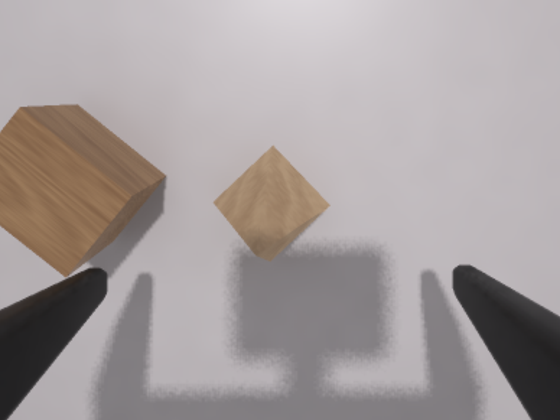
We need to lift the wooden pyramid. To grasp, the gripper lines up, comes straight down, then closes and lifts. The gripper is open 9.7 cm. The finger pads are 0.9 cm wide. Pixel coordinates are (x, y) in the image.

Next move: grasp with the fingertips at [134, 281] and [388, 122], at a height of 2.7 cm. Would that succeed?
Yes.
